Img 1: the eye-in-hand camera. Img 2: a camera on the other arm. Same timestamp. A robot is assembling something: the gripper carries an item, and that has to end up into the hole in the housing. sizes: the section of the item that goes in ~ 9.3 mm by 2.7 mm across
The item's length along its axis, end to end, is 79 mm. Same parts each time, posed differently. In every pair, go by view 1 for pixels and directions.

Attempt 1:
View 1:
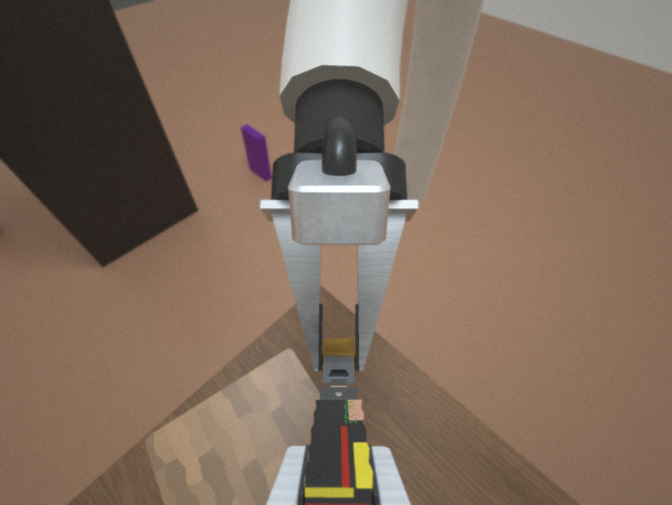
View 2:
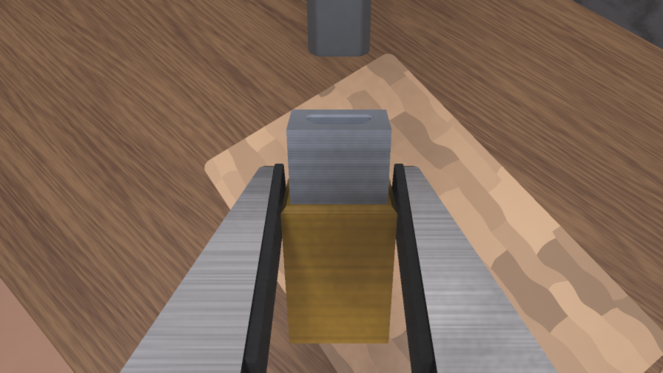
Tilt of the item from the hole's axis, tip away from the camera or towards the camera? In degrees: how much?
0°
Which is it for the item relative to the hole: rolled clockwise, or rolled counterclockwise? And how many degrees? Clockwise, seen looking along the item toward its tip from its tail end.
0°
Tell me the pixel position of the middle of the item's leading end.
(338,381)
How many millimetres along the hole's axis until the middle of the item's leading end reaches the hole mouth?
10 mm

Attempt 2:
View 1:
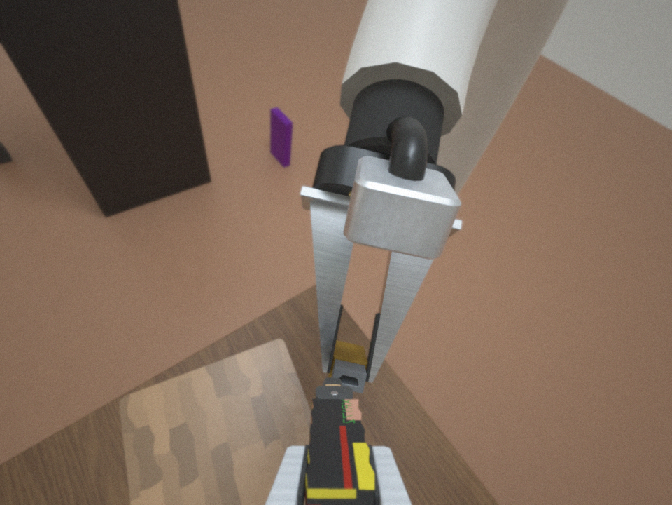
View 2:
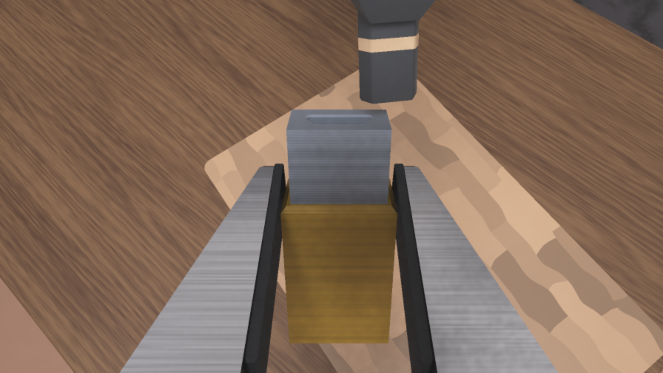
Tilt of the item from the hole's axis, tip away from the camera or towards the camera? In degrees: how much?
Towards, 1°
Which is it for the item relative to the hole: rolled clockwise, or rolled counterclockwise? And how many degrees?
Counterclockwise, 10°
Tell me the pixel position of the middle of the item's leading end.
(332,380)
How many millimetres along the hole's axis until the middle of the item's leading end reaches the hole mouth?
3 mm

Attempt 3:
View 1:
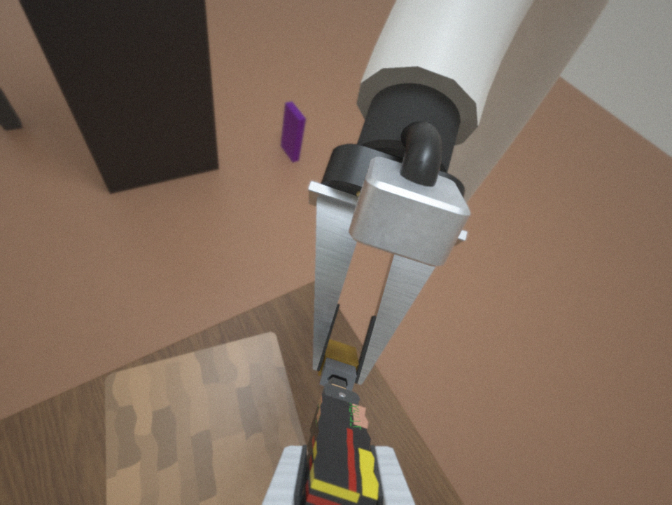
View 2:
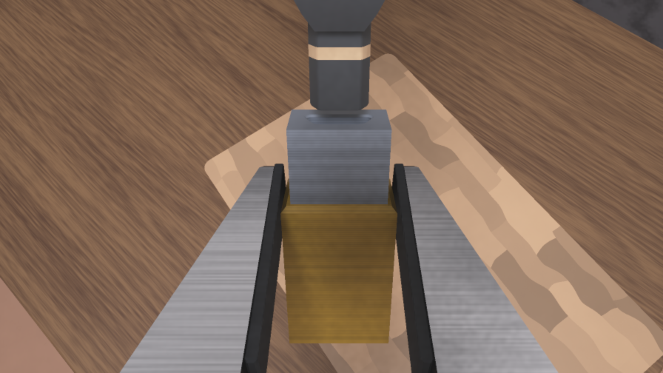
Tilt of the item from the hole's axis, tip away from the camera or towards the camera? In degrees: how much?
0°
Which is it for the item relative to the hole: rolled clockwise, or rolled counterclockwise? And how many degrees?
0°
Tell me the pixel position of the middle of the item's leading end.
(338,381)
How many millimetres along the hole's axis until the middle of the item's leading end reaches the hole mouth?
2 mm
